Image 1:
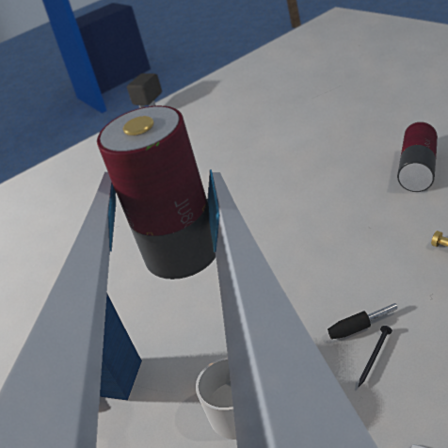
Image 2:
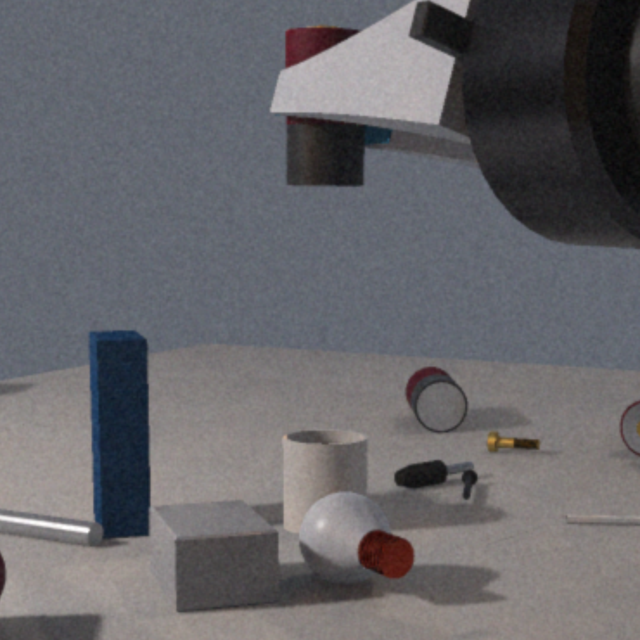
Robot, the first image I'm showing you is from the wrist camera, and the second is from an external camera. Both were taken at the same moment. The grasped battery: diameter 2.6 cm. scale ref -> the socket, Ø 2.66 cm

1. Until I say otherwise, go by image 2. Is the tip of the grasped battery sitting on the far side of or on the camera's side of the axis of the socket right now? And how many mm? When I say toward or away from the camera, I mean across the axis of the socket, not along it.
Camera's side, 0.1 mm
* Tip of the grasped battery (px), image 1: (181, 251)
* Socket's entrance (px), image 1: (227, 382)
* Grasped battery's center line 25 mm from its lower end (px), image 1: (162, 195)
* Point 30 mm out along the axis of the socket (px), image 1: (214, 345)
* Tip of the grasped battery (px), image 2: (325, 186)
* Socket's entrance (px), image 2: (325, 437)
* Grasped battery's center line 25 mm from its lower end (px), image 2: (325, 109)
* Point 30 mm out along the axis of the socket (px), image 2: (325, 350)
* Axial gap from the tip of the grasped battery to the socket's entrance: 85.0 mm
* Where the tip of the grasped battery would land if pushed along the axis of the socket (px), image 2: (325, 437)
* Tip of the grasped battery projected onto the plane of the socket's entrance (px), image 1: (227, 382)
